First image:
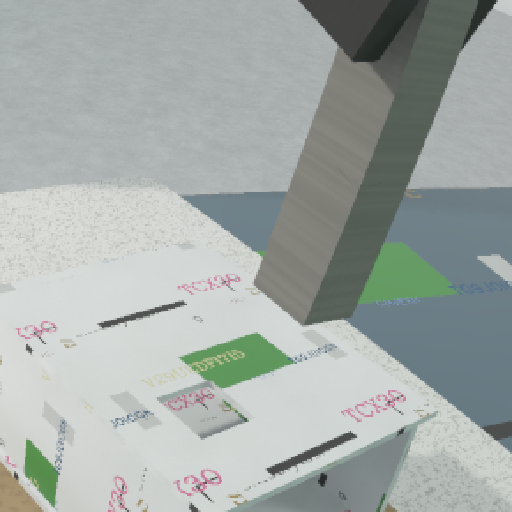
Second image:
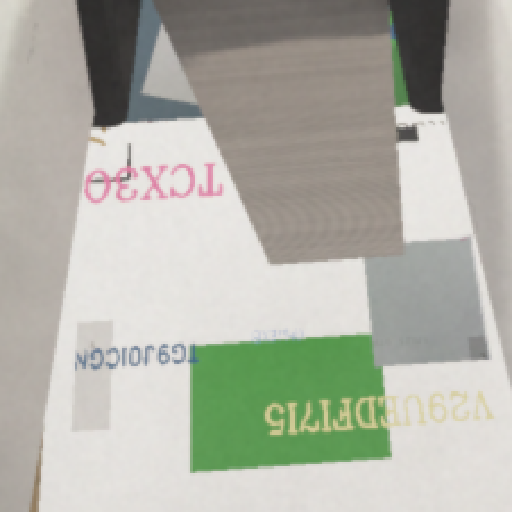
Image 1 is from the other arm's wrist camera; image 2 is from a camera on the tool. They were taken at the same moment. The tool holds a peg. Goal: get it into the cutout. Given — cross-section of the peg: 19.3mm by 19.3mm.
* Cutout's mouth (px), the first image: [206, 408]
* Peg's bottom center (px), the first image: [302, 301]
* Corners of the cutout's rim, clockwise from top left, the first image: [155, 398], [209, 379], [256, 418], [201, 439]
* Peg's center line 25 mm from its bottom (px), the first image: [336, 216]
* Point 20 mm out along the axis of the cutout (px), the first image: [220, 346]
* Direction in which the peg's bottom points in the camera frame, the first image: [-0.22, 0.82, 0.53]
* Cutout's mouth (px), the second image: [424, 298]
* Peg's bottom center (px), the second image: [332, 192]
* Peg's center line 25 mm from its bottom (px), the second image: [317, 127]
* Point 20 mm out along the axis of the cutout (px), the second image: [439, 274]
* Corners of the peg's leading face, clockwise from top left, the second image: [265, 134], [390, 124], [404, 255], [270, 266]
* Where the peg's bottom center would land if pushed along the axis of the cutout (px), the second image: [324, 246]
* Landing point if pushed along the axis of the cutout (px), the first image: [272, 410]
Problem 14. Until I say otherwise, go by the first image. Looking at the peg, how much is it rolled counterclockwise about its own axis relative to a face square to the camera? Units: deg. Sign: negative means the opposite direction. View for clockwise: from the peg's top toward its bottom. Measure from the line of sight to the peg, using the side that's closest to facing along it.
-34
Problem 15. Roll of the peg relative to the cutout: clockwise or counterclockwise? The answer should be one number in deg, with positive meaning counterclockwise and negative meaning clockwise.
-1
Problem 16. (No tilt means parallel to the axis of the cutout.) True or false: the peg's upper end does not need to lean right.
true
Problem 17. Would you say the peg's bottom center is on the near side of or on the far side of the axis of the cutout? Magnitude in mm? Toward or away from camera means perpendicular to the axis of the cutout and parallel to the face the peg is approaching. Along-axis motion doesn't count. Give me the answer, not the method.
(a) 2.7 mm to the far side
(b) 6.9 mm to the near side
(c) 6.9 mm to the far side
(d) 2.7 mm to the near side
c
